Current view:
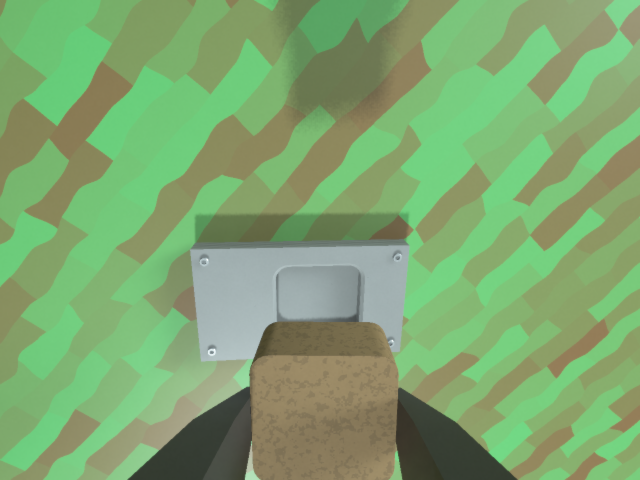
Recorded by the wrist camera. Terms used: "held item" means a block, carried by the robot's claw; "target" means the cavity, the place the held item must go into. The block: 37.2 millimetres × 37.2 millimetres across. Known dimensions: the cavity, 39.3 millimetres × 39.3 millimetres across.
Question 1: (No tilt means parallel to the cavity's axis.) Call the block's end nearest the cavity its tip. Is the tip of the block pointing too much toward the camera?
No
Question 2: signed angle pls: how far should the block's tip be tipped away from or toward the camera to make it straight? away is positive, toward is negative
-8°
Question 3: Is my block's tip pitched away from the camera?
Yes.
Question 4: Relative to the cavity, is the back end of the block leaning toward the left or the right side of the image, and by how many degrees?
Toward the left side, 5 degrees
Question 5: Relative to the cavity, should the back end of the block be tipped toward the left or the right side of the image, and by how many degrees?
Toward the right side, 5 degrees
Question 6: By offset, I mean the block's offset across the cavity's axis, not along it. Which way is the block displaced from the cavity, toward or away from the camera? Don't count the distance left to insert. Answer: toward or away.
toward
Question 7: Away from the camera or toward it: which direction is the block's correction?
Away from the camera.
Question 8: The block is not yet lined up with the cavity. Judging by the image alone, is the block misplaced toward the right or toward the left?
Toward the left
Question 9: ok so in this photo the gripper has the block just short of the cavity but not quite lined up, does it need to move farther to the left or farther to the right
farther to the right
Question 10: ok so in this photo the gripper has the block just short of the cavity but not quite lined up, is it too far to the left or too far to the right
too far to the left
